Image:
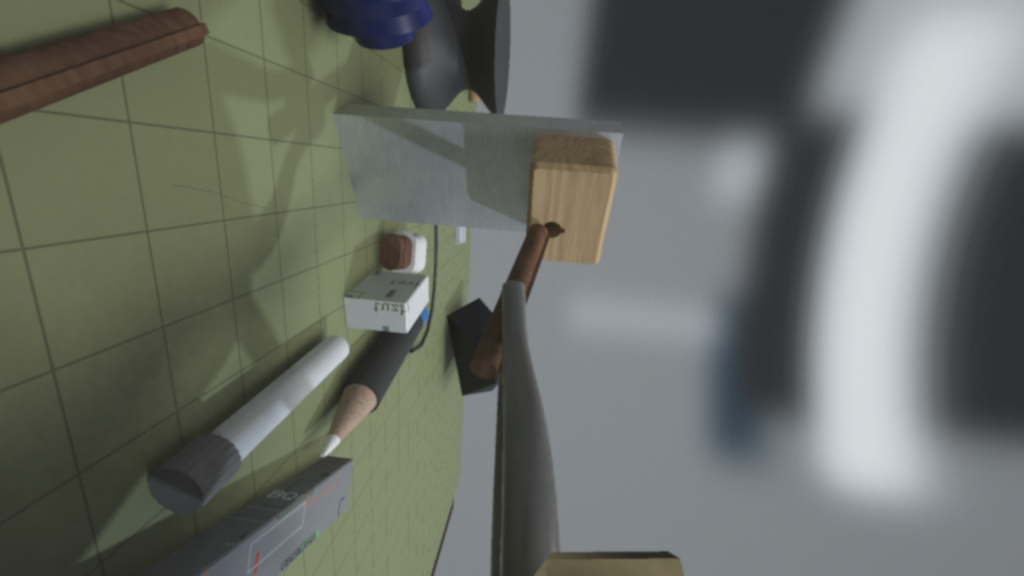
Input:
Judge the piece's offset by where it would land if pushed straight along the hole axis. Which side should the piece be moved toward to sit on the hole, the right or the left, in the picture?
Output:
right
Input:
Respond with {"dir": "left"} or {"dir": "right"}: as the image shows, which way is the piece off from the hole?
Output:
{"dir": "left"}
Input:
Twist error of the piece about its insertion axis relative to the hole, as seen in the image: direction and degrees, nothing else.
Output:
clockwise 9°
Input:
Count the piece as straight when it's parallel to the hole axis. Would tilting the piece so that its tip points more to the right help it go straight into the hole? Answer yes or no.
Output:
no
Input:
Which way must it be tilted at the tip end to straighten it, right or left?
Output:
left
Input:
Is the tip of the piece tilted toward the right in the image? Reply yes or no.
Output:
yes
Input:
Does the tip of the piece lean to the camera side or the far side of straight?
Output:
It leans to the far side, by 4°.
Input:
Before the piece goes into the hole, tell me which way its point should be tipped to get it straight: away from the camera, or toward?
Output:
Toward
